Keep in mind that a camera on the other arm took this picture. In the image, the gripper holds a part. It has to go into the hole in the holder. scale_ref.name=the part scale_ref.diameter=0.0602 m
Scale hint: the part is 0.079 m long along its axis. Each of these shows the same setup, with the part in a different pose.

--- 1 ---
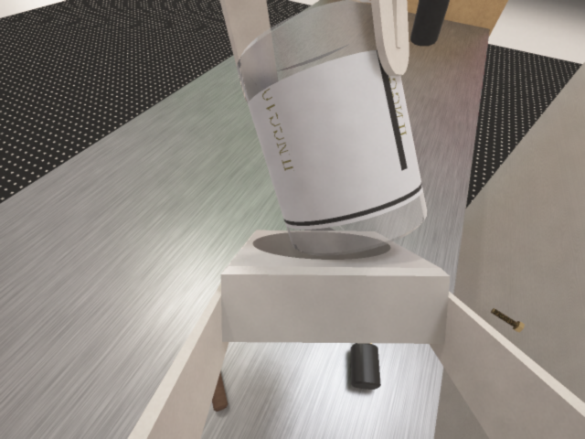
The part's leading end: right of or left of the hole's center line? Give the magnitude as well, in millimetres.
16.7 mm right
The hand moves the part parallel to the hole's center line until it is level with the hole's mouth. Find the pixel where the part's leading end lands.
x=355, y=247
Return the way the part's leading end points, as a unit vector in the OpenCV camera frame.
[0.29, 0.93, 0.22]
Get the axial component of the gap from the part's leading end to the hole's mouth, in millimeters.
9.0

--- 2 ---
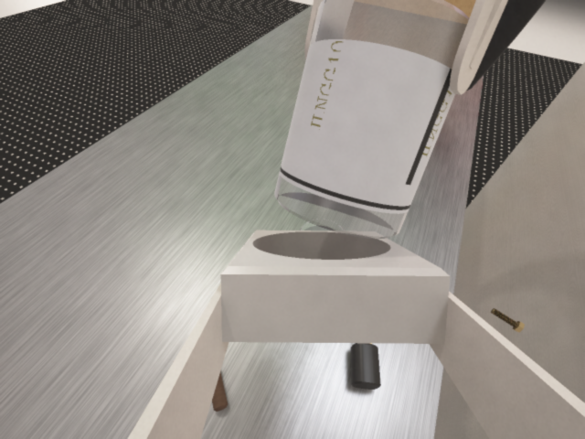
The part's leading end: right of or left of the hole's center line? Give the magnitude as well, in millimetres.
6.9 mm right
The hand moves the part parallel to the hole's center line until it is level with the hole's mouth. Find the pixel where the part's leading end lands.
x=334, y=244
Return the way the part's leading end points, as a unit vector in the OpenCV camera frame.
[-0.25, 0.92, 0.32]
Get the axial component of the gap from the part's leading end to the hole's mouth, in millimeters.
15.7

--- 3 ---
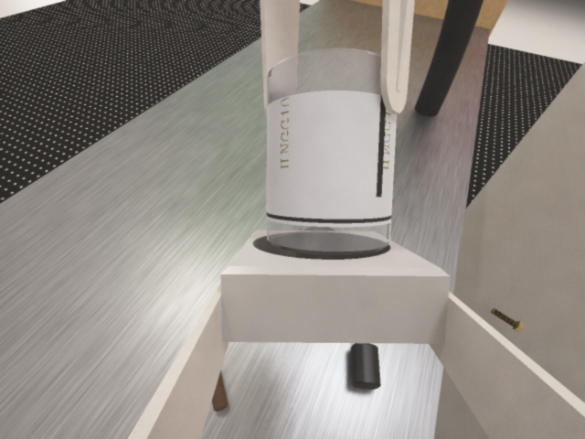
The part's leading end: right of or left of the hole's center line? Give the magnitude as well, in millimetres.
3.2 mm right
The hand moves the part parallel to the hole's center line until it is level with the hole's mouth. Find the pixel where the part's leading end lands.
x=326, y=242
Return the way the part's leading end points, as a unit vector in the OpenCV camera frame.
[-0.01, 0.99, 0.12]
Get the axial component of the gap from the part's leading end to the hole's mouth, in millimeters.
0.2

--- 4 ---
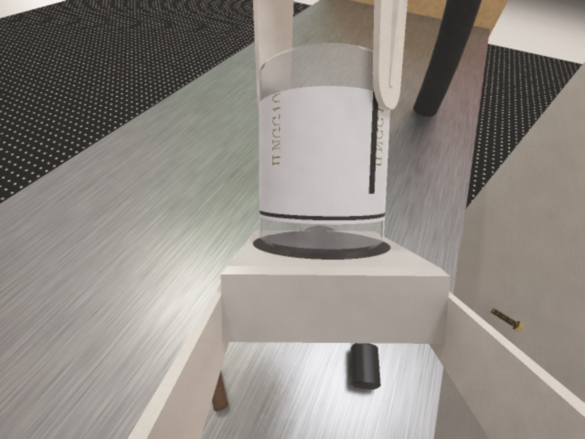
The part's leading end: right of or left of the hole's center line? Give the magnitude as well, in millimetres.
0.0 mm
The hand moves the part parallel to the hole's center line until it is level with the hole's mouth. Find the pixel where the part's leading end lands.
x=320, y=242
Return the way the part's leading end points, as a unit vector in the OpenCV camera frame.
[-0.01, 0.99, 0.12]
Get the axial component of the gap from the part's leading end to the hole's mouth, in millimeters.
1.4

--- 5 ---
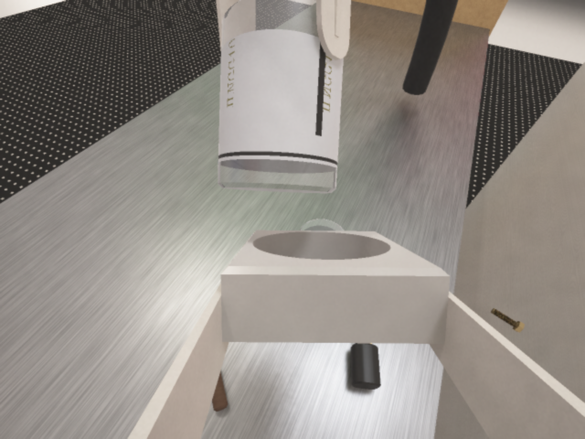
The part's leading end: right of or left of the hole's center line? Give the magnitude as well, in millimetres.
22.2 mm left
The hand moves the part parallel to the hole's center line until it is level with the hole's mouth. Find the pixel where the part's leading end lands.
x=277, y=238
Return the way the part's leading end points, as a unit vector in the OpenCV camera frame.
[-0.05, 1.00, 0.07]
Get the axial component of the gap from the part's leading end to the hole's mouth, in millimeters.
25.4

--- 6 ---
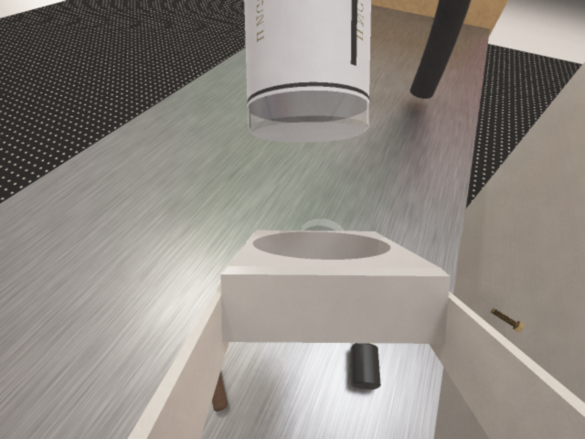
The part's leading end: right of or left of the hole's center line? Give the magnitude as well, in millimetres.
7.3 mm left
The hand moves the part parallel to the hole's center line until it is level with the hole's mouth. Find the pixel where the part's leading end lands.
x=306, y=238
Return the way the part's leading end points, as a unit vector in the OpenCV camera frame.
[0.01, 0.99, 0.12]
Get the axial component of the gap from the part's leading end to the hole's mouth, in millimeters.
54.2

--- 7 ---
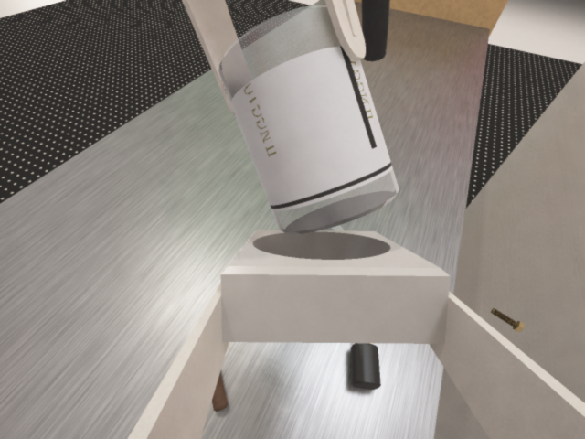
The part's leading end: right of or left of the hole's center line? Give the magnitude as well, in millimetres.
8.2 mm right
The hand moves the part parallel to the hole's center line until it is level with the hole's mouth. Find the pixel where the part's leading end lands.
x=336, y=242
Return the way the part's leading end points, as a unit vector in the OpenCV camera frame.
[0.35, 0.92, 0.17]
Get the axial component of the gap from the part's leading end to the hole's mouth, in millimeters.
15.6
